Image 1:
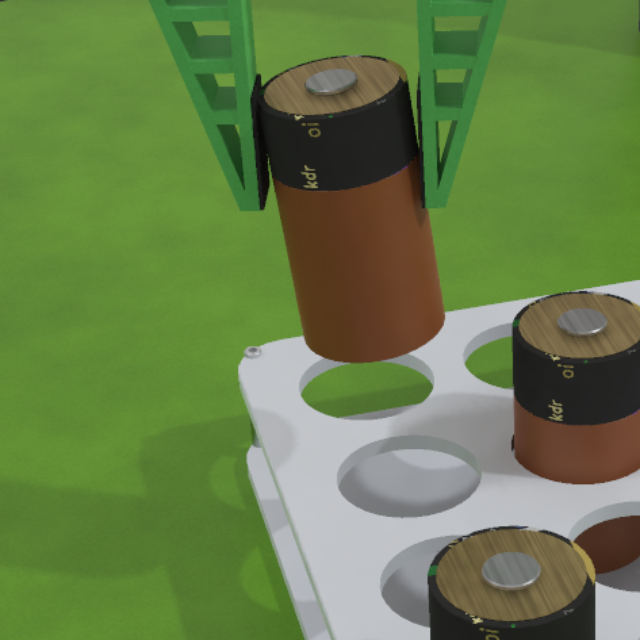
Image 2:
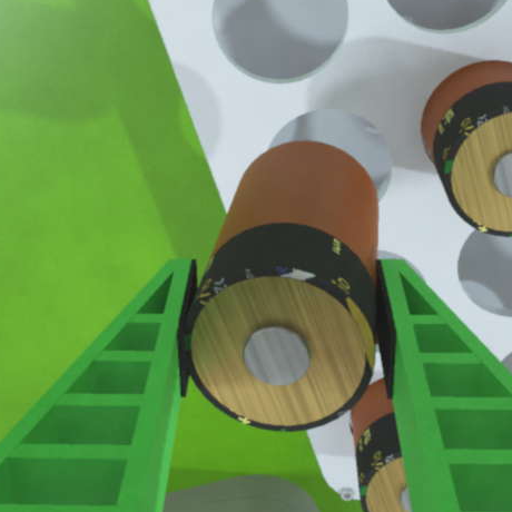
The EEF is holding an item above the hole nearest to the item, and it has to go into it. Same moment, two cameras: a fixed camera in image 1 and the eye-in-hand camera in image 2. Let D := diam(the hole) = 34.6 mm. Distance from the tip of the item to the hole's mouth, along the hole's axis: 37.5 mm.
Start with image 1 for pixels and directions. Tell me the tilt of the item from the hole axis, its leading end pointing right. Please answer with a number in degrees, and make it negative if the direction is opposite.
5.9
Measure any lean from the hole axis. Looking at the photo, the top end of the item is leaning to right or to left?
left
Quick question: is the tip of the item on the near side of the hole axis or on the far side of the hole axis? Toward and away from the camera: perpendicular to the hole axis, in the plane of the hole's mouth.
far side
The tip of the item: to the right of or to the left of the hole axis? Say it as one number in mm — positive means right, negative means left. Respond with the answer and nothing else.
-6
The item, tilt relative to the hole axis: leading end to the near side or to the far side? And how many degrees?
1.0° to the near side
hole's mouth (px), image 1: (409, 475)
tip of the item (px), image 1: (374, 326)
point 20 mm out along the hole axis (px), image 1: (405, 404)
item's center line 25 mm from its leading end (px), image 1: (357, 231)
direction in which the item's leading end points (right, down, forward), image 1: [0.13, 0.85, 0.51]
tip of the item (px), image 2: (306, 207)
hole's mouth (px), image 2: (327, 169)
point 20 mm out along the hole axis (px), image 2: (331, 200)
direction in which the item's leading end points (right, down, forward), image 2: [0.16, -0.40, 0.90]
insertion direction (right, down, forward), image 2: [0.05, -0.41, 0.91]
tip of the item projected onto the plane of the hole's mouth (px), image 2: (303, 148)
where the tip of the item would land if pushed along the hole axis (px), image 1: (382, 461)
